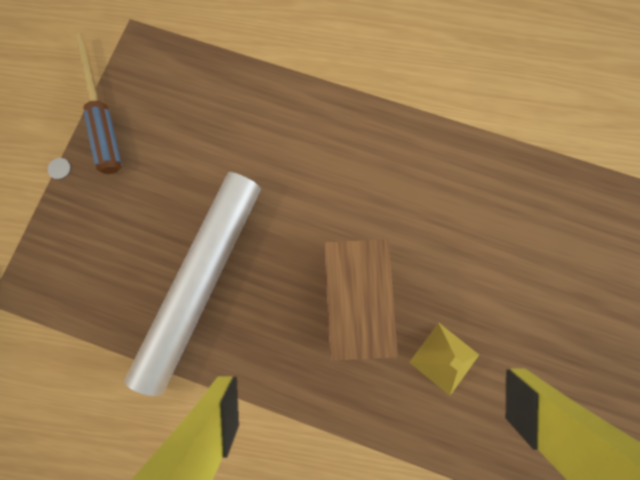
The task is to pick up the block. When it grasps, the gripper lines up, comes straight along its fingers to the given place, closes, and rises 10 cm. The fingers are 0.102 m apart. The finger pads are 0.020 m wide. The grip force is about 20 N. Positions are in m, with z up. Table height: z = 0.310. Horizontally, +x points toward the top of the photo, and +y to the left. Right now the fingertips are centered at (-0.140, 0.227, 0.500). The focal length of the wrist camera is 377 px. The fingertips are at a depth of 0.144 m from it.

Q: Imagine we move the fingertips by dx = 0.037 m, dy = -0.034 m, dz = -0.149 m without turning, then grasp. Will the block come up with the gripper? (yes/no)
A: yes

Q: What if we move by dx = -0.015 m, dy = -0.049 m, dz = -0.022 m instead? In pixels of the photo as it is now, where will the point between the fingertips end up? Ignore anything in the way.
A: (479, 422)

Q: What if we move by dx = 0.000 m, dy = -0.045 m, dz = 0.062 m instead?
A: (613, 463)

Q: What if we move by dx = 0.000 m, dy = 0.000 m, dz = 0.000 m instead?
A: (371, 398)
